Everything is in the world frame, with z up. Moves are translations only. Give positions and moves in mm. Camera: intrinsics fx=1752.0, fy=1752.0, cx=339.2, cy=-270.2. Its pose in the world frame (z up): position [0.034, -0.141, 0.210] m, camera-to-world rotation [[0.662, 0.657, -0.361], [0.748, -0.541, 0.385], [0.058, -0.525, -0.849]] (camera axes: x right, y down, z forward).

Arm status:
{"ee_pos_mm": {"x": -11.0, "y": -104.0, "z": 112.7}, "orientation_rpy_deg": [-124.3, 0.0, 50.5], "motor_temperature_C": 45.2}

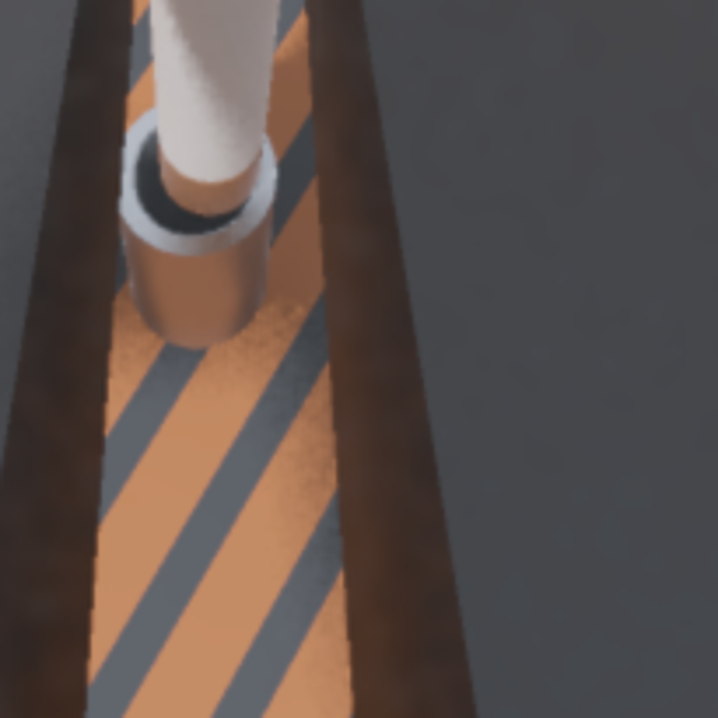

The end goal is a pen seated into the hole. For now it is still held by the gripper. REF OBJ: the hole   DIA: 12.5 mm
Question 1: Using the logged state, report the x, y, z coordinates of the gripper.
{"x": -11.0, "y": -104.0, "z": 112.7}
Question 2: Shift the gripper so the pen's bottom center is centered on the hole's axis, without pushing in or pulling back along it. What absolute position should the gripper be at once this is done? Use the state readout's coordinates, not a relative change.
{"x": -12.0, "y": -105.3, "z": 112.7}
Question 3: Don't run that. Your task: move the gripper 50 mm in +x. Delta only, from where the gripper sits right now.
{"x": 50.0, "y": 0.0, "z": 0.0}
